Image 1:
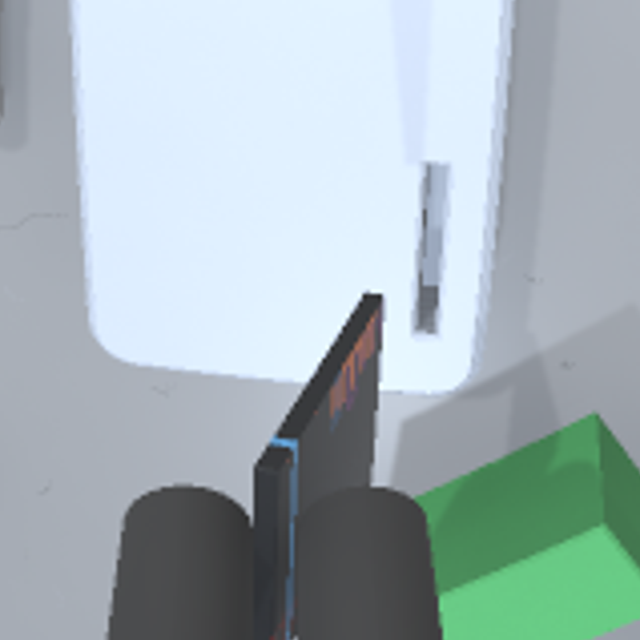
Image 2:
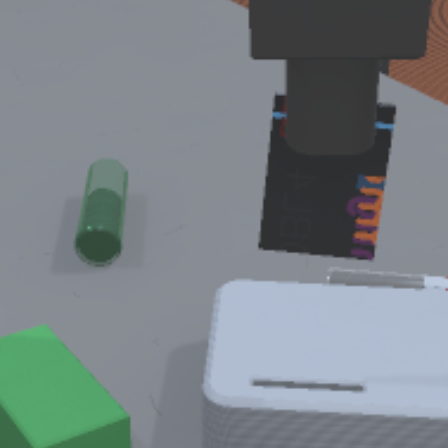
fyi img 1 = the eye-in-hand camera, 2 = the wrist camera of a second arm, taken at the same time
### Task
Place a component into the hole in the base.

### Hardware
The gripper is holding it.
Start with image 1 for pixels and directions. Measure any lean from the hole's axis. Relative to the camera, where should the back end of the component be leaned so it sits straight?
Away from the camera

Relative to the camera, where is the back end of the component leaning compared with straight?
Toward the camera

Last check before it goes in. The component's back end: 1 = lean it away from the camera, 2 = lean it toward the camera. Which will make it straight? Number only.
1

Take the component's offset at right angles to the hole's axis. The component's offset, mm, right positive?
-4.6 mm

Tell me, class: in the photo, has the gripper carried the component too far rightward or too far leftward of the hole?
It has carried it too far leftward.

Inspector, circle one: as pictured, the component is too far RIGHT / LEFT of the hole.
Left

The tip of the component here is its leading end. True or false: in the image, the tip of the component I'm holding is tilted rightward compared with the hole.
True

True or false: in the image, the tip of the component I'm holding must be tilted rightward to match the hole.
False

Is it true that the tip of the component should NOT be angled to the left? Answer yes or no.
no
